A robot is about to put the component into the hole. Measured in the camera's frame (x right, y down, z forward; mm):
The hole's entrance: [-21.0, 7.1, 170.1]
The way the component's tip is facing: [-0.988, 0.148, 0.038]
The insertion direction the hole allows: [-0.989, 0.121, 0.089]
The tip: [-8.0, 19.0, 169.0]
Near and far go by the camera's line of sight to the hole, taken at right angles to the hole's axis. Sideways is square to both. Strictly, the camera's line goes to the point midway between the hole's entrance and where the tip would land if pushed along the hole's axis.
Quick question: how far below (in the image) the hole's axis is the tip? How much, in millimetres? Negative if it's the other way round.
13.3
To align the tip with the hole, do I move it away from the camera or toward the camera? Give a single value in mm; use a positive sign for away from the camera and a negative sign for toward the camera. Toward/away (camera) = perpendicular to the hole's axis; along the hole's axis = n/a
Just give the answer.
-0.9
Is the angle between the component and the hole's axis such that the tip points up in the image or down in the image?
down
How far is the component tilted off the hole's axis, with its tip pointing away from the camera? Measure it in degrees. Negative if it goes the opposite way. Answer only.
-3
